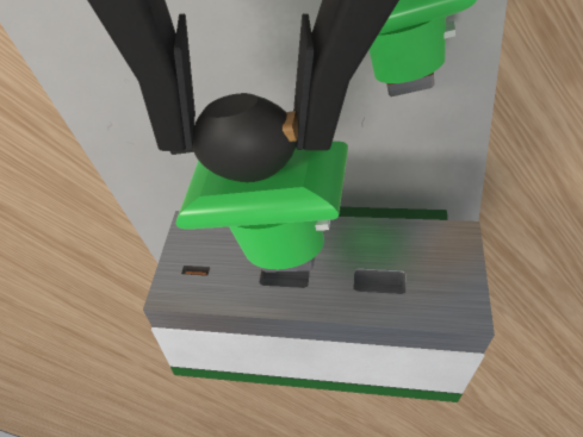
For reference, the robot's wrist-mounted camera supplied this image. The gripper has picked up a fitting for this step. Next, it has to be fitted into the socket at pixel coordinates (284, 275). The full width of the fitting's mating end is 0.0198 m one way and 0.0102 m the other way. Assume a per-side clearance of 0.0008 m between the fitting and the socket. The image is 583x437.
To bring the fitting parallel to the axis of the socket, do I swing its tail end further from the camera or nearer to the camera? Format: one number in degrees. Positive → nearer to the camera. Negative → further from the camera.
1
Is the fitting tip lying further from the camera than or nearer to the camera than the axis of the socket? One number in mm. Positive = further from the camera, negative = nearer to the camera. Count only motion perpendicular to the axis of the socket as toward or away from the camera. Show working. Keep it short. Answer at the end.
Tip at [289, 261], socket at [284, 275]
Gap along the axis ≈ 27.7 mm
Pushed straight in, it lands at [292, 303]
Its miss has a component of 28.3 px nearer to the camera
Scale that way ≈ 1.86 px/mm
Offset = 28.3 / 1.86 = 15.2 mm
Answer: -15.2
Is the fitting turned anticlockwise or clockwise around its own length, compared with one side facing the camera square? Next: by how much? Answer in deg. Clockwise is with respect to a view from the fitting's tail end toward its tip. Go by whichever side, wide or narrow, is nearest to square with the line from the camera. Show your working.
Across its tip, its midline runs from [265, 262] to [314, 260]
Square to the camera, that would run from [266, 270] to [313, 251]
So it's rolled about 25° clockwise
Answer: 25° clockwise
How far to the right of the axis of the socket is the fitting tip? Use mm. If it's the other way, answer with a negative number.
2.4
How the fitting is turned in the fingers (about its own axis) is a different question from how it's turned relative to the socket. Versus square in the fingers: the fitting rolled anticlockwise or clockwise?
Clockwise
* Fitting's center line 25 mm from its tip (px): [271, 214]
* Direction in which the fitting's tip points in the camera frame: [0.30, 0.54, 0.79]
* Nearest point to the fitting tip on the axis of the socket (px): [281, 231]
